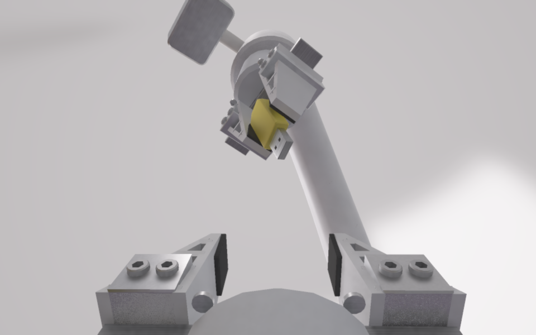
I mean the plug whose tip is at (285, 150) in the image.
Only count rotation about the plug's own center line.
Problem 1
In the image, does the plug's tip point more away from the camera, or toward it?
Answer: Toward

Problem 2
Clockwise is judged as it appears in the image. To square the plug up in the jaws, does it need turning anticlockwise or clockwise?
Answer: Clockwise

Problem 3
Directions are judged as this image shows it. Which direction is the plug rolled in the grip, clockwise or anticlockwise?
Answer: Anticlockwise
